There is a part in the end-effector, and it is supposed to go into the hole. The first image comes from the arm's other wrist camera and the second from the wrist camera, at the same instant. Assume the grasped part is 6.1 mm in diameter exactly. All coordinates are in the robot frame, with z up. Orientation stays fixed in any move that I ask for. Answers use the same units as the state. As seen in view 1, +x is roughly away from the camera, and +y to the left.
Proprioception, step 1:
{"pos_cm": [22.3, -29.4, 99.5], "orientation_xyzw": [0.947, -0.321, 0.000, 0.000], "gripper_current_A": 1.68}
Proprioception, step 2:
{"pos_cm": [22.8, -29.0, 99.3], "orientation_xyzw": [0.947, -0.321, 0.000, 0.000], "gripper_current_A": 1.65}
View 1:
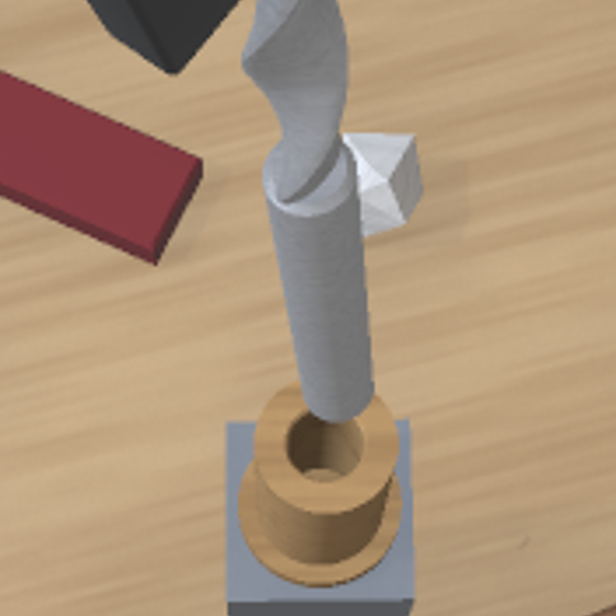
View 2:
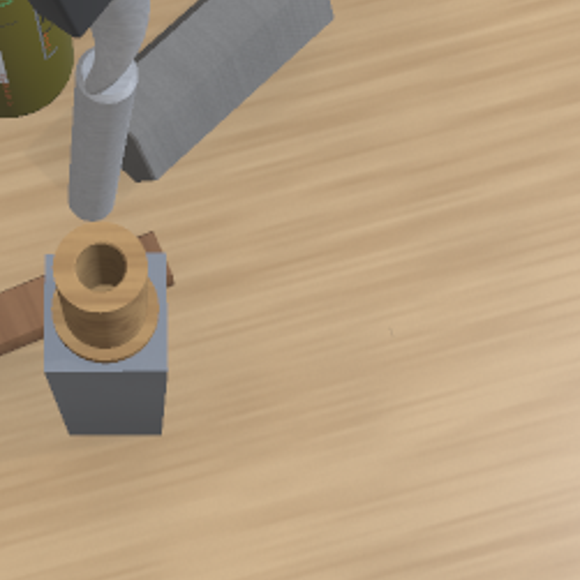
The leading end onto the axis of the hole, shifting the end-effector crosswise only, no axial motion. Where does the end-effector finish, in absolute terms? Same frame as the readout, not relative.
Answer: [23.0, -29.0, 99.3]

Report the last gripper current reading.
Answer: 1.65 A
